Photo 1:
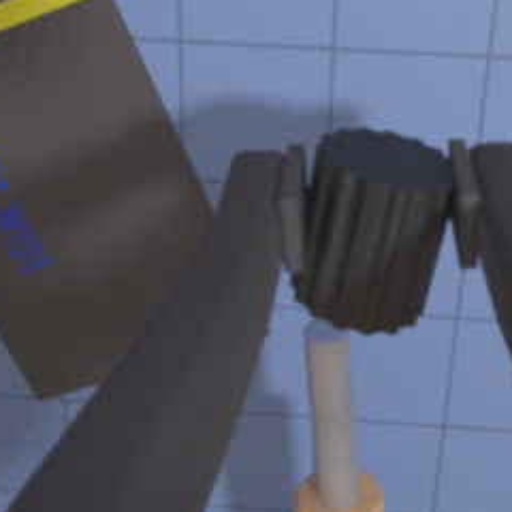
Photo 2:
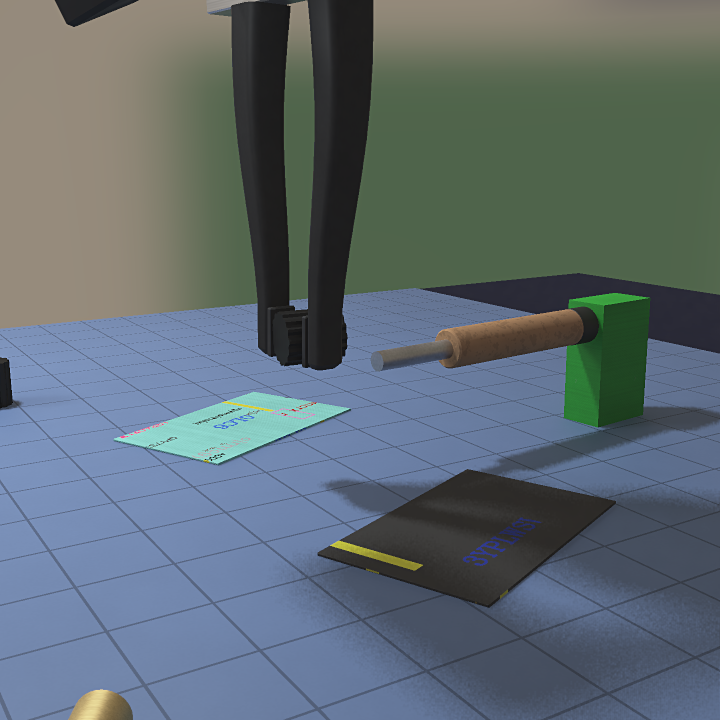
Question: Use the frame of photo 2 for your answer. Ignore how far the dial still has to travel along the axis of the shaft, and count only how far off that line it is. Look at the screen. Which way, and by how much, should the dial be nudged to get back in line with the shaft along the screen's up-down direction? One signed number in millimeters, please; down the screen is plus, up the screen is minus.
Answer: +11.3 mm
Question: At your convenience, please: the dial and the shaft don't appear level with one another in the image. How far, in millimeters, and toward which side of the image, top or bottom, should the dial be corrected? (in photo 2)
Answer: Toward the bottom, 11.3 mm
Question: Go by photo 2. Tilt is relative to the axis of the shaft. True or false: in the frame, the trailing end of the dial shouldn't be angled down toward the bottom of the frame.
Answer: False
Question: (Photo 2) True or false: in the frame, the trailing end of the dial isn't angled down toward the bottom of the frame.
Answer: True
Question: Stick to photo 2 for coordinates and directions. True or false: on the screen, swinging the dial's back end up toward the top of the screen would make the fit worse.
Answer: True
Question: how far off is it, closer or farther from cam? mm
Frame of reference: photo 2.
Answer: farther, 2.2 mm
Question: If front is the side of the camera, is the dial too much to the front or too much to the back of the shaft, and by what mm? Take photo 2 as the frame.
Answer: Too much to the back, 2.2 mm.
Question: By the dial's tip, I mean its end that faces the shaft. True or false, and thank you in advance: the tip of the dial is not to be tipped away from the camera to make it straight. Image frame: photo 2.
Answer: False
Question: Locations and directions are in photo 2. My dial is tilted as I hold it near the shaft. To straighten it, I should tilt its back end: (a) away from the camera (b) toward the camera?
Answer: b
